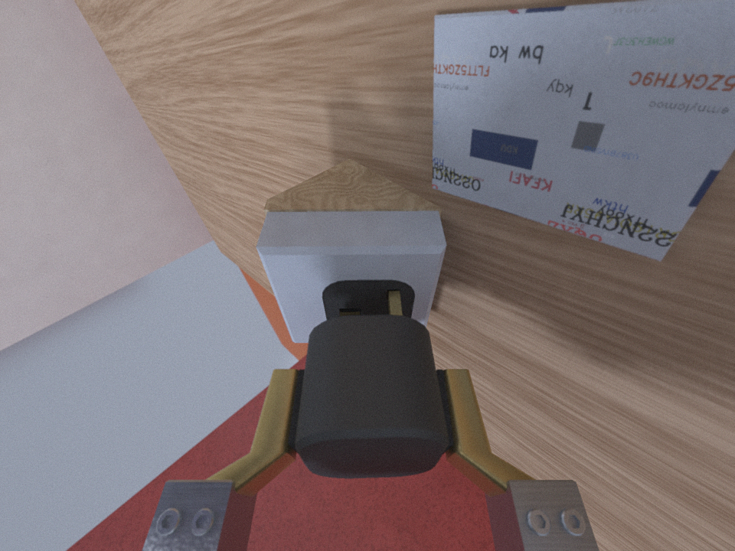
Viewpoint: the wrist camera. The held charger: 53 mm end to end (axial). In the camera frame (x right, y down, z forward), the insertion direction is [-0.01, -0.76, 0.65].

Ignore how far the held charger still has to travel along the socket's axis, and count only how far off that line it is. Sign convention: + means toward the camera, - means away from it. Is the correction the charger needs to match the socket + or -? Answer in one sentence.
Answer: The correction is -.

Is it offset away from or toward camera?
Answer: Toward

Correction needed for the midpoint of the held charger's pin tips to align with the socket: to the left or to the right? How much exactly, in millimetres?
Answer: 0 mm

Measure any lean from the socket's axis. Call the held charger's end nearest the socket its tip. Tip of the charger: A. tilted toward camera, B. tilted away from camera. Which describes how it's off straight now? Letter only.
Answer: B

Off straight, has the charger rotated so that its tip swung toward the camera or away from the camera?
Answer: Away from the camera

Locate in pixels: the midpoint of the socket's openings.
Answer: (368, 311)

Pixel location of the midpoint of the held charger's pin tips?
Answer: (368, 313)

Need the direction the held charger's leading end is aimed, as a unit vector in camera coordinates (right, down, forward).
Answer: [-0.03, -0.72, 0.69]

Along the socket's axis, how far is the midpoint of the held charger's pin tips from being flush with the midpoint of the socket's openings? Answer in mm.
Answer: 2 mm

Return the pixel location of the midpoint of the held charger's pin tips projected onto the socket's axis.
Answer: (368, 316)

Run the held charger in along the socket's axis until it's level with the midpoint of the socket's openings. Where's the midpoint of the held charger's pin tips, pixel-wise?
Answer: (368, 309)

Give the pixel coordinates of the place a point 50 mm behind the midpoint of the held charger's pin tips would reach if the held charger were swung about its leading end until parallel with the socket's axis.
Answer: (369, 453)

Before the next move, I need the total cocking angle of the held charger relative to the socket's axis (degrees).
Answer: 3°
